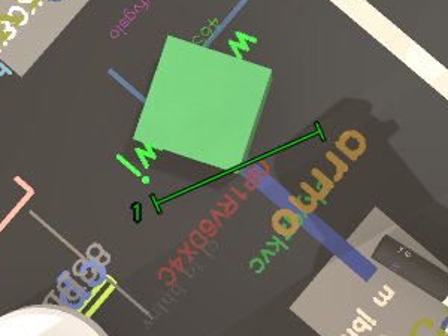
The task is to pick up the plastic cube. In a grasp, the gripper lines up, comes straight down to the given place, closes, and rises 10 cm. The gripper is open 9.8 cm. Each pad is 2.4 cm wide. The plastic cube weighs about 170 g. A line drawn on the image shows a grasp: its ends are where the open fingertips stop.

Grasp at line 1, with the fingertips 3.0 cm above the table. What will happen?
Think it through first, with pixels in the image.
Open fingertips: [155, 203] and [319, 131]
Way in: clear.
The fingers overlap it by 2.7 cm from their tips.
They meet a corner or a slope.
That's too steep for friction to hold.
Answer: It slips out as the fingers close.
